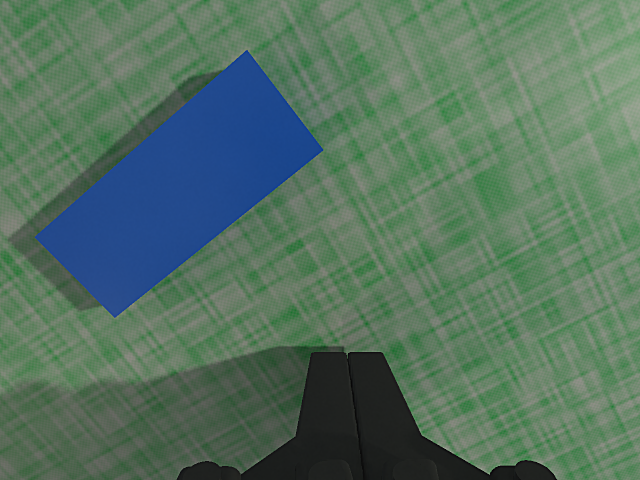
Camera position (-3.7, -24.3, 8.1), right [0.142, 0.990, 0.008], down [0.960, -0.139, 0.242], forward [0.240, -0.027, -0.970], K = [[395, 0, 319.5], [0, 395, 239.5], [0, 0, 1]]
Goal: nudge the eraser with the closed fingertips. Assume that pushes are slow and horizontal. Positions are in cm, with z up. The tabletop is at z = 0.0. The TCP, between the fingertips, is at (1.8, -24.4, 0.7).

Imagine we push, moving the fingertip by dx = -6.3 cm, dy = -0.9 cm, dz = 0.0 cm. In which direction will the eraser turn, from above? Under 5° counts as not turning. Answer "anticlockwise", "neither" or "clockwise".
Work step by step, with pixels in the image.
The push goes from (346, 400) to (254, 101).
In the image, it goes mostly up.
The center of mass is at (185, 190).
The push's line passes right of the center of mass.
Pushing up, right of the center of mass, turns it counterclockwise.
Answer: anticlockwise

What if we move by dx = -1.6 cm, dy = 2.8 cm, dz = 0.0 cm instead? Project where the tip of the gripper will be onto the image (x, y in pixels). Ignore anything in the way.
(474, 316)
